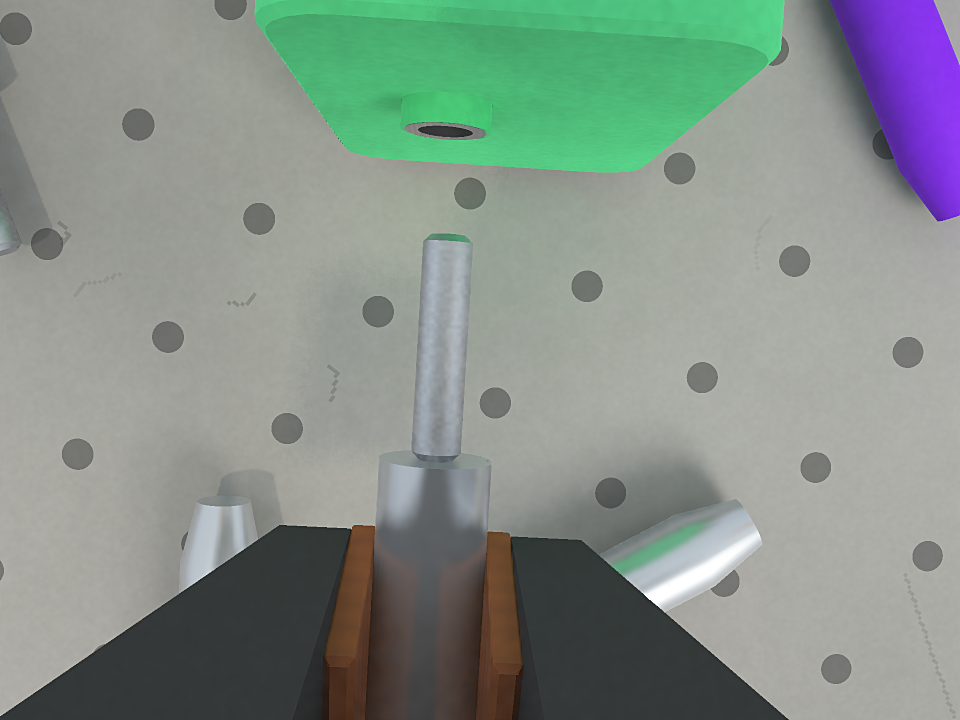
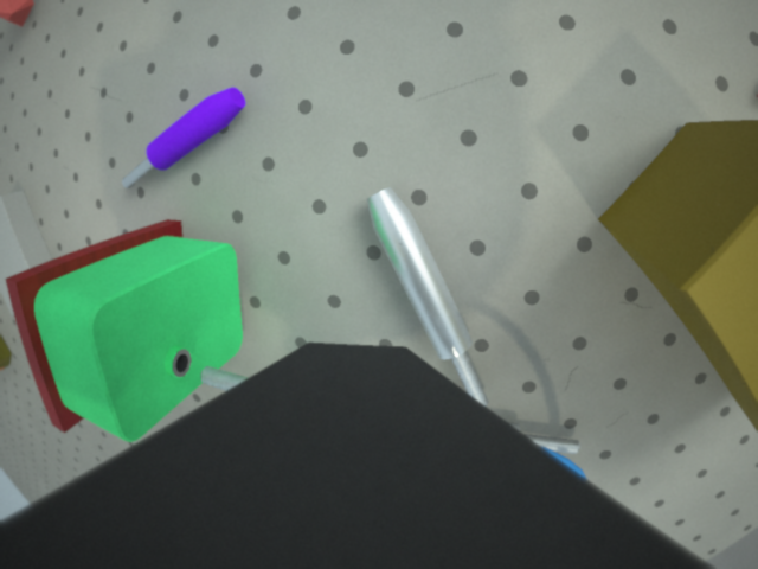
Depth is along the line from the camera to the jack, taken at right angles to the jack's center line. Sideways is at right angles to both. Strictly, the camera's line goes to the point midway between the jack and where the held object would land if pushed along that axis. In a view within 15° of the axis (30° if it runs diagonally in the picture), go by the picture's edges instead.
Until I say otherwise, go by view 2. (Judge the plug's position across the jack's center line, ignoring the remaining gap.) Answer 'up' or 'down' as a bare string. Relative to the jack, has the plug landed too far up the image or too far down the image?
down

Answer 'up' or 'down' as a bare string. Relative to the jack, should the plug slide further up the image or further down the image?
up

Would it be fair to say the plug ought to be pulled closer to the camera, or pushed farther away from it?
pushed

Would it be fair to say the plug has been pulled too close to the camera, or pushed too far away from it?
pulled
